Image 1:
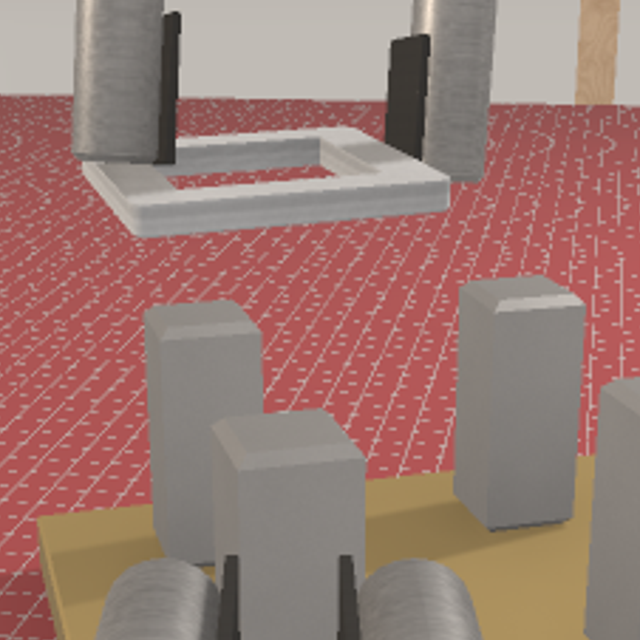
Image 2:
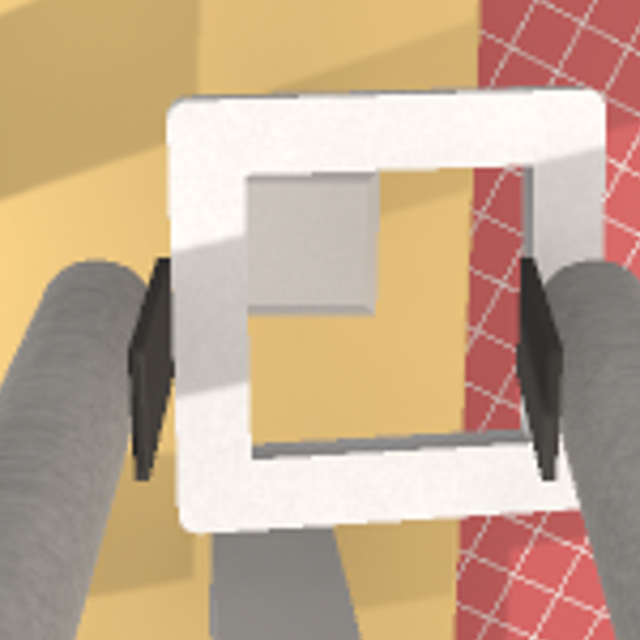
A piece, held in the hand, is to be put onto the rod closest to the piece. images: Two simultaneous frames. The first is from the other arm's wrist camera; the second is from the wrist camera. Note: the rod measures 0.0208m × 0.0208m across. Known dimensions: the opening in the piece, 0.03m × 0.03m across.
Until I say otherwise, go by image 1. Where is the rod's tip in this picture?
x=285, y=429
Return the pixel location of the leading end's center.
x=255, y=191
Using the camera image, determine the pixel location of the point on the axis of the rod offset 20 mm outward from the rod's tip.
x=284, y=310
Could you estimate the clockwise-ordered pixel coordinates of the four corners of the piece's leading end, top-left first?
x=80, y=173, x=350, y=152, x=454, y=211, x=135, y=239
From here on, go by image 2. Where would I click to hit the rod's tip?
x=304, y=244
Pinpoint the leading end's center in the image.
x=385, y=301
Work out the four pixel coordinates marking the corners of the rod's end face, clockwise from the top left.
x=242, y=182, x=367, y=182, x=364, y=304, x=240, y=305
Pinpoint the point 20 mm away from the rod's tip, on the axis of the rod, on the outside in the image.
x=318, y=283
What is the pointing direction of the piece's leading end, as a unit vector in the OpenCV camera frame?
[-0.13, -0.14, 0.98]
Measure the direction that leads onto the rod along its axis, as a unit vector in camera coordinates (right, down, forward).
[-0.12, -0.16, 0.98]
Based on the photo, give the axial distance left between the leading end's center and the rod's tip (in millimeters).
40.0 mm
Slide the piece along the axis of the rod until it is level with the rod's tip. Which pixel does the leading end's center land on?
x=342, y=219
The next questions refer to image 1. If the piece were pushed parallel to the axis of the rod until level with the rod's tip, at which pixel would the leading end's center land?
x=260, y=440
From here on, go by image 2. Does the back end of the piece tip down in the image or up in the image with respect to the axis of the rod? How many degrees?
Up, 0.8°
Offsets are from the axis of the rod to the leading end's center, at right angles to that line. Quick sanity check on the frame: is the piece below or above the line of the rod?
Above
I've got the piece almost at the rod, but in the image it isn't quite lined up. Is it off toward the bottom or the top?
top
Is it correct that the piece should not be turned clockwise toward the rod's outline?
No
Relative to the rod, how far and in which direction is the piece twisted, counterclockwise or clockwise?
It's twisted 2.1° counterclockwise.
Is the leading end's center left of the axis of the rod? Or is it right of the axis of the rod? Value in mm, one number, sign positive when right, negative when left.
+5.2
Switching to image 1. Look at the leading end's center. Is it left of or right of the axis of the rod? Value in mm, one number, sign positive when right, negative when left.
-4.2
